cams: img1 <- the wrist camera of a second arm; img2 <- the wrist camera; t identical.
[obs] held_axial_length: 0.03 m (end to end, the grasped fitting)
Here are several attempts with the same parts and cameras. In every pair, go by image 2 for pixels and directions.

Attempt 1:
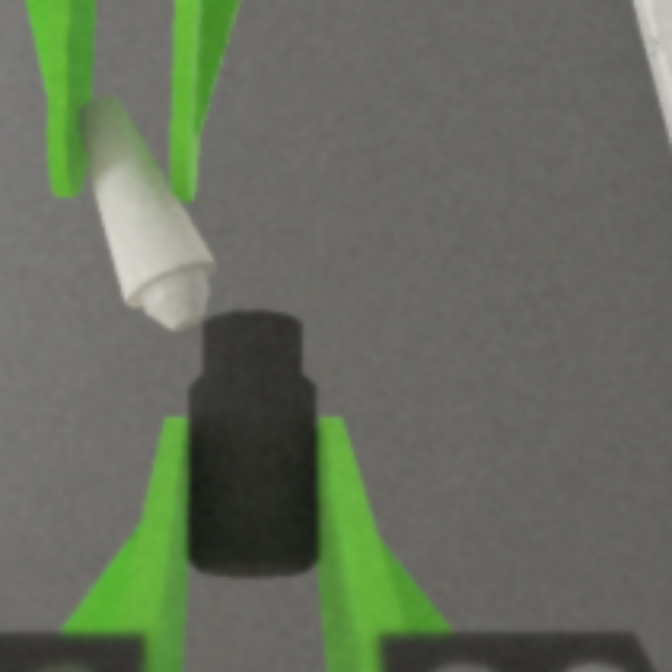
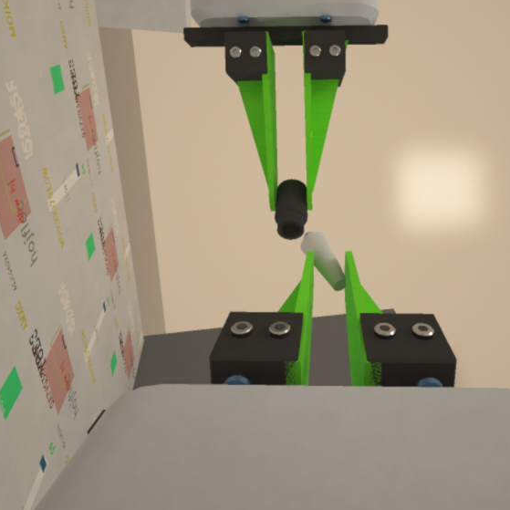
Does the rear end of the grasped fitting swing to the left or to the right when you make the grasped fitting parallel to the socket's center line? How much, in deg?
23° left
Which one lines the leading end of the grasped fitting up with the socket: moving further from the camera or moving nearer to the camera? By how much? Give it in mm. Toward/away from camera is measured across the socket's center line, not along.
2 mm nearer
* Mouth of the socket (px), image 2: x=290, y=230
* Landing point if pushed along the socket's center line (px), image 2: x=308, y=233

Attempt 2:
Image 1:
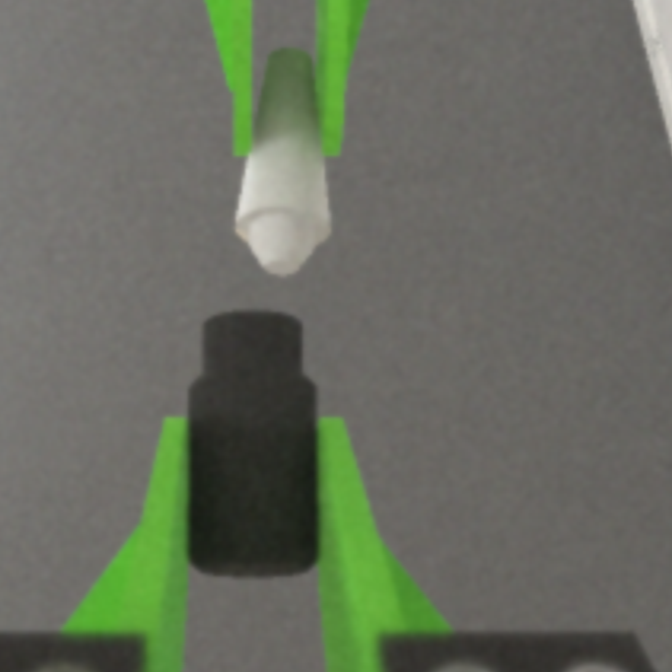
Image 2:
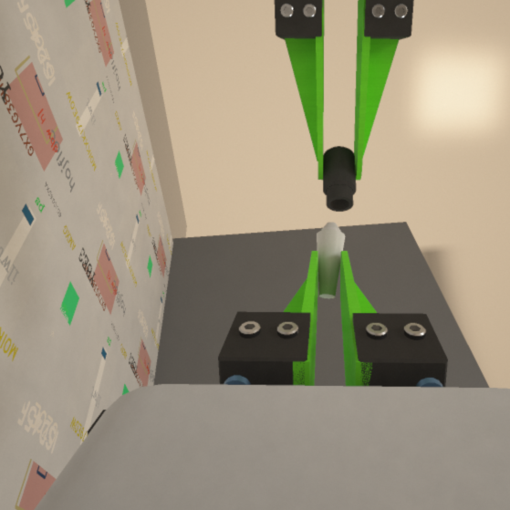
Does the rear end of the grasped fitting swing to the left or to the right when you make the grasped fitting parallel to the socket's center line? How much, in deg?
3° right
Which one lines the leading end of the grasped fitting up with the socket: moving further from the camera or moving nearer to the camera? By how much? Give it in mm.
2 mm nearer
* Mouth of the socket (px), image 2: x=339, y=204
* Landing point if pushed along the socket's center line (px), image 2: x=331, y=207

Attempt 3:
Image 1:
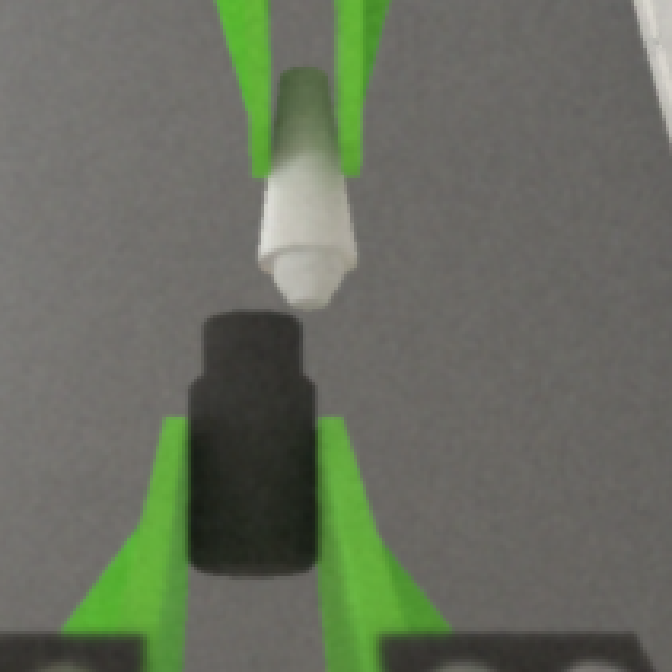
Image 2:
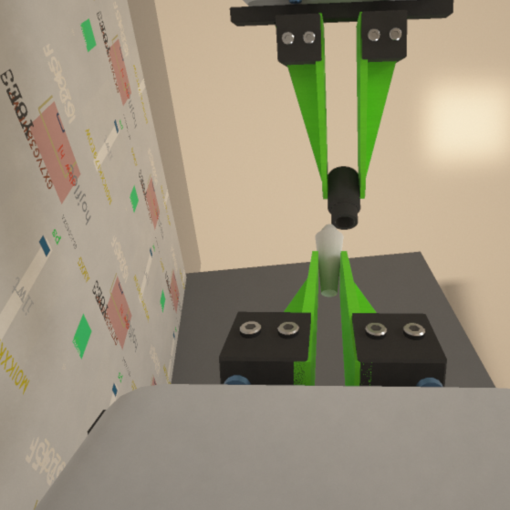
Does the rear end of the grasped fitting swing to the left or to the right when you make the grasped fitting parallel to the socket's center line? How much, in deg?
0°
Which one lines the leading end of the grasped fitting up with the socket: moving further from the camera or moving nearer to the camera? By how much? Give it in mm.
0 mm
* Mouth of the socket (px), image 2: x=344, y=222
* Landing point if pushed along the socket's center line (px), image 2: x=329, y=222

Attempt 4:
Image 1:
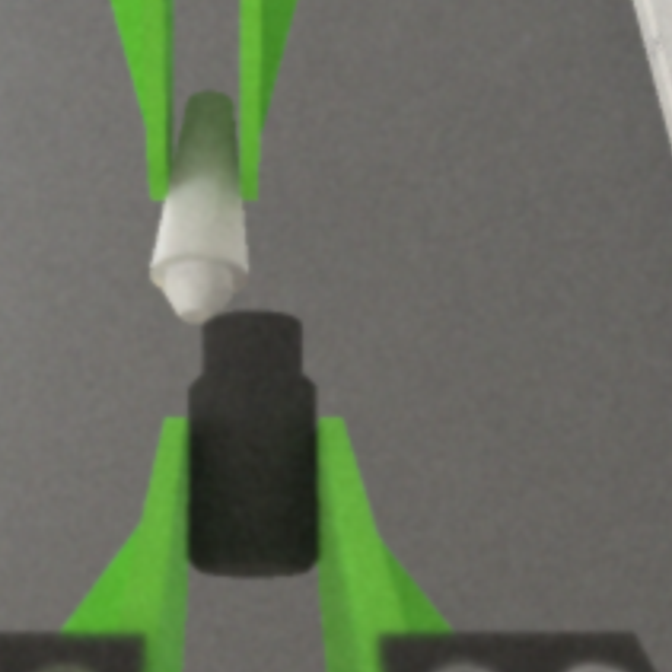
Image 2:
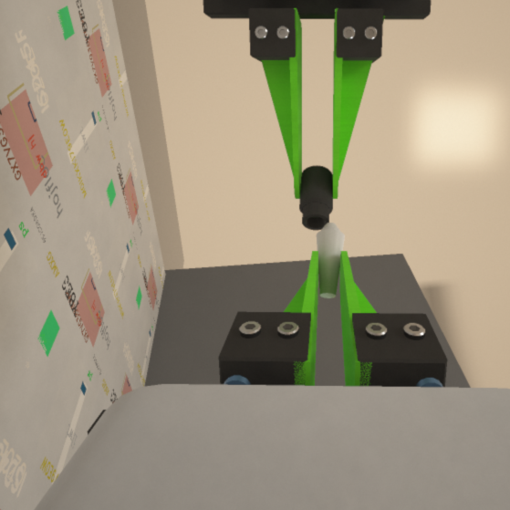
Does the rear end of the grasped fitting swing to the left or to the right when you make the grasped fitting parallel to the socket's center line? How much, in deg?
2° right
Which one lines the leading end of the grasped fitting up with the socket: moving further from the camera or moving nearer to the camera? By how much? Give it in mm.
0 mm
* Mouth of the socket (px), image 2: x=315, y=222
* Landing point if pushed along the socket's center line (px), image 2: x=331, y=222

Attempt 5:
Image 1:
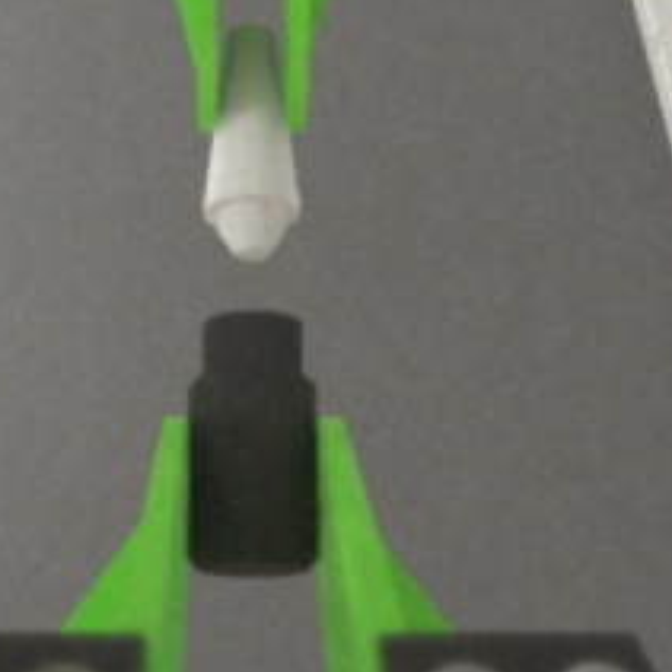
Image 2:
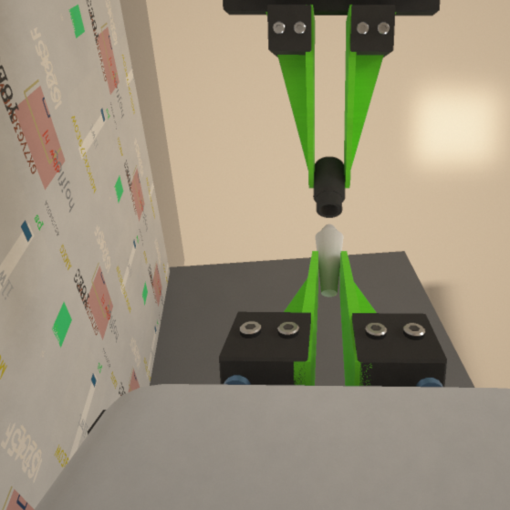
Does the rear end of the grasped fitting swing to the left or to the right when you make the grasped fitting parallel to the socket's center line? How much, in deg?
0°
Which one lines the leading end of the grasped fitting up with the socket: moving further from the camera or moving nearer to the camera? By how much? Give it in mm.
0 mm
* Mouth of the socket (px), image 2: x=329, y=210
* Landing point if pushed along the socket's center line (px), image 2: x=329, y=210

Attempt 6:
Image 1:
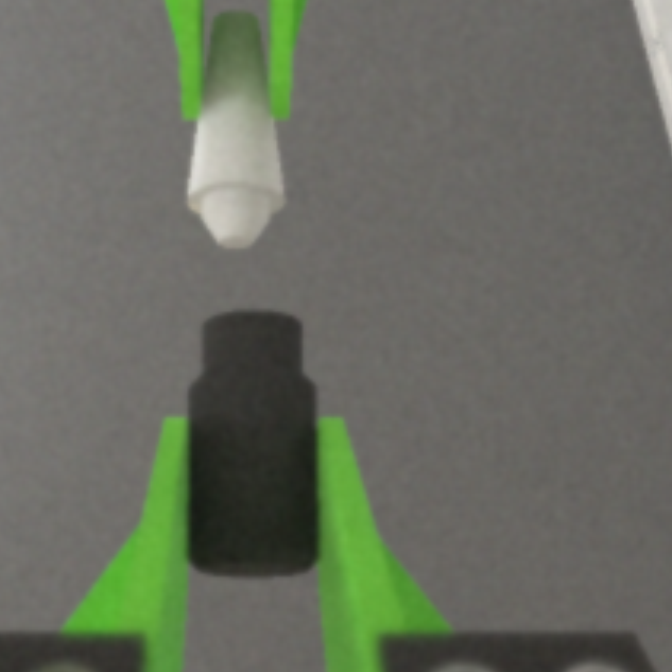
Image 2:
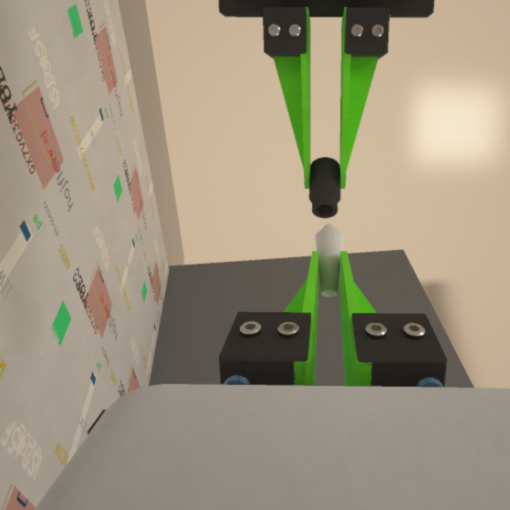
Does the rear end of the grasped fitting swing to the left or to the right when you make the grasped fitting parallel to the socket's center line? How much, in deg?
0°
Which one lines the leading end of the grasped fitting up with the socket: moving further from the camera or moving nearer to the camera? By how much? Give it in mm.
2 mm further
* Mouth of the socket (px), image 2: x=324, y=210
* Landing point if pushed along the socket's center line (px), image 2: x=329, y=208
